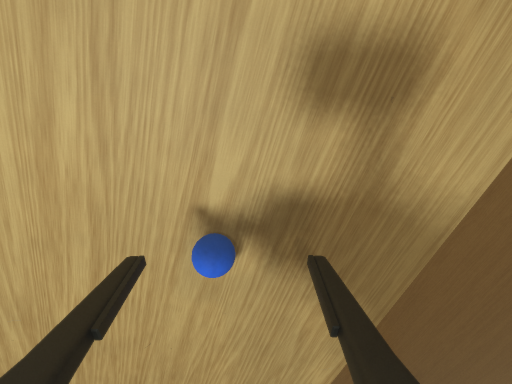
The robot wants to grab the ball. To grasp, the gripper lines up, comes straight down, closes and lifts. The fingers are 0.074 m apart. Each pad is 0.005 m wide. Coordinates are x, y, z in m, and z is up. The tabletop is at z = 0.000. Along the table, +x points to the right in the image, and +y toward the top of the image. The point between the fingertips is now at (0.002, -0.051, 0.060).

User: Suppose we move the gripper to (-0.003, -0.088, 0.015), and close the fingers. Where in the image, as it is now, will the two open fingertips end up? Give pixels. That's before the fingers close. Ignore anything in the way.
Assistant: (175, 256) and (280, 256)

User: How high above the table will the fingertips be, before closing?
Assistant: 0.015 m

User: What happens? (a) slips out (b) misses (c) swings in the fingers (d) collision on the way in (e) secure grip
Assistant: e

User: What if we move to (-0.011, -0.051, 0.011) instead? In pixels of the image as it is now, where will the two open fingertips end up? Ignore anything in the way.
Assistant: (156, 208) and (270, 208)

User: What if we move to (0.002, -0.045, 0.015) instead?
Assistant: (174, 202) and (291, 203)
